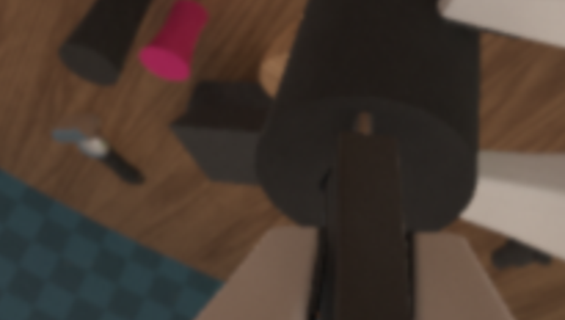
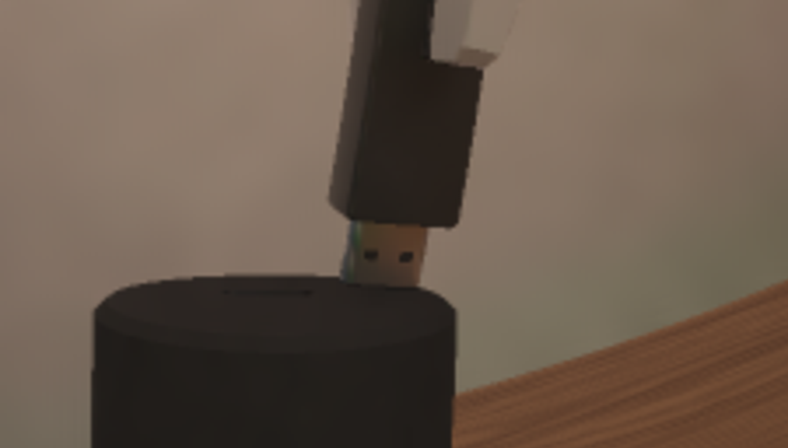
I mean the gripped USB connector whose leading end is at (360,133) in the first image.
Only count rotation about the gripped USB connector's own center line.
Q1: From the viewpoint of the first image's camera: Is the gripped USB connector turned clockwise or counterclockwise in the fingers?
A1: clockwise
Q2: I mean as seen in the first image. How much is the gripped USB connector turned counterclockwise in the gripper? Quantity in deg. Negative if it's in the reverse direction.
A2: -9
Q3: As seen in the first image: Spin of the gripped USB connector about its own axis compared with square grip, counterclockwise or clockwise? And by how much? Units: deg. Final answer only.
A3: 9° clockwise
